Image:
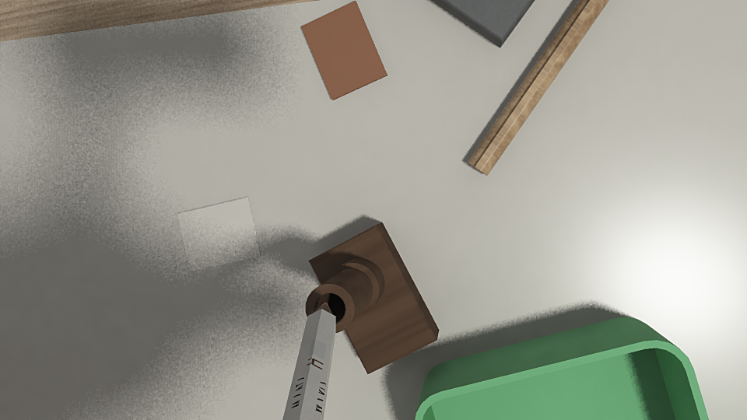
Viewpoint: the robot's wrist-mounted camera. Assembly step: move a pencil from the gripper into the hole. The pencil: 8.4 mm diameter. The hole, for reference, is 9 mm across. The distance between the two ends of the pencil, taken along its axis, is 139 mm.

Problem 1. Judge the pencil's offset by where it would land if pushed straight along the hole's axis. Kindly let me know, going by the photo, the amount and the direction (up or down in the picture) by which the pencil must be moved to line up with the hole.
Down, 2.7 mm

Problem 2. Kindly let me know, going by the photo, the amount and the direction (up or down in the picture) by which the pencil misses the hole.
Up, 2.7 mm

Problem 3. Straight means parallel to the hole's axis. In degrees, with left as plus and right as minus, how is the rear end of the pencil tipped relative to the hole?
-7°

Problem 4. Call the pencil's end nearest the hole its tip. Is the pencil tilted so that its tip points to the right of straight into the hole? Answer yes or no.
no

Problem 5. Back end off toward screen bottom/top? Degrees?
Toward screen bottom, 15°

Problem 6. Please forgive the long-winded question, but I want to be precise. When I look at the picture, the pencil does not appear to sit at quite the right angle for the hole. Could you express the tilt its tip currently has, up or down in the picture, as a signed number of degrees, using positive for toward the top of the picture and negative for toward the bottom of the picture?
+15°
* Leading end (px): (325, 303)
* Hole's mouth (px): (329, 308)
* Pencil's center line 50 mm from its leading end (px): (306, 406)
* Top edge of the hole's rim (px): (329, 293)
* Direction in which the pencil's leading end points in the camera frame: [0.01, -0.28, 0.96]
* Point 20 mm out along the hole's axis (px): (313, 322)
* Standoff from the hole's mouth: 6.9 mm
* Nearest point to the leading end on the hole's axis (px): (324, 313)
